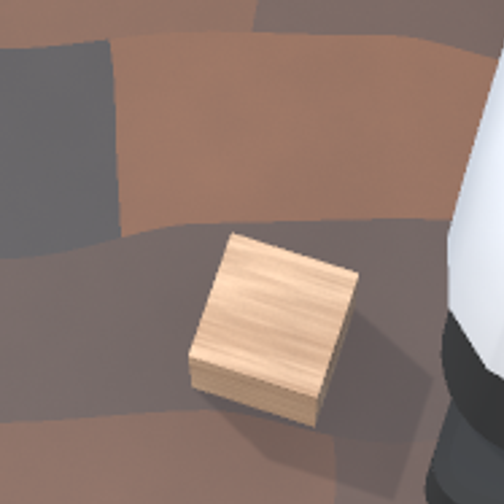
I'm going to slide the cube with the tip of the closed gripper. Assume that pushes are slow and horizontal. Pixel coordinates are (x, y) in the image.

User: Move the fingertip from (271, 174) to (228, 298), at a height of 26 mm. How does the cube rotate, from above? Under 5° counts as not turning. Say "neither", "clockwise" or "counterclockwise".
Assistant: counterclockwise
